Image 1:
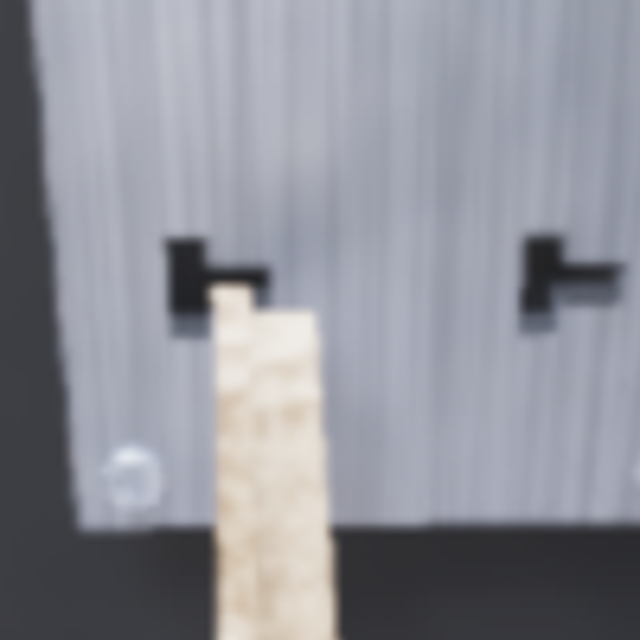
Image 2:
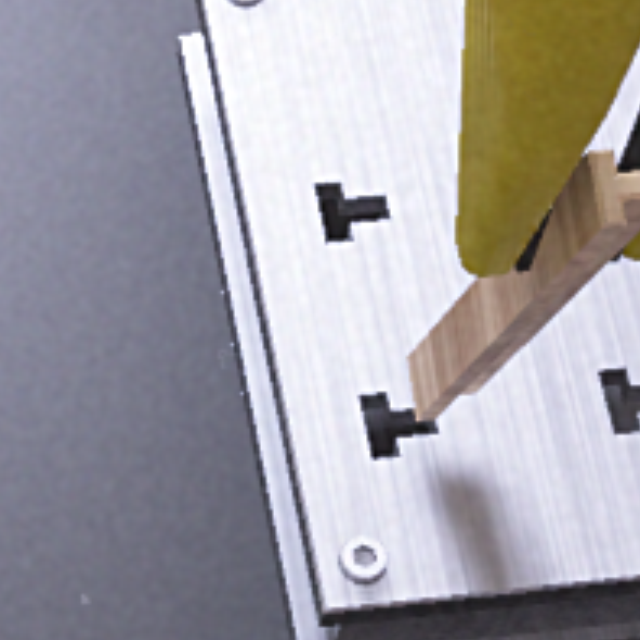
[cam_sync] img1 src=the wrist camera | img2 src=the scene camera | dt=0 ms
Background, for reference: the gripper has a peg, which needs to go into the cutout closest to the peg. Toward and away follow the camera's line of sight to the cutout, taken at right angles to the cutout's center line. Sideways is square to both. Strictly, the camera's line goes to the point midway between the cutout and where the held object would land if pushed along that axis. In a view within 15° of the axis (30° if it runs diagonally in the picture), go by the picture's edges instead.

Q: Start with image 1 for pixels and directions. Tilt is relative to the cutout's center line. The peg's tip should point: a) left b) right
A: b

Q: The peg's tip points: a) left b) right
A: a

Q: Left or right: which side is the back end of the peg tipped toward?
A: Right

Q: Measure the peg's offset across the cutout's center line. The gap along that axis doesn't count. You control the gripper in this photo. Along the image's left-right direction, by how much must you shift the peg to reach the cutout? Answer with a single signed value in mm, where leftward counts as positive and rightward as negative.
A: +4 mm

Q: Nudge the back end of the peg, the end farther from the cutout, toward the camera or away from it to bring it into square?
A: Toward the camera
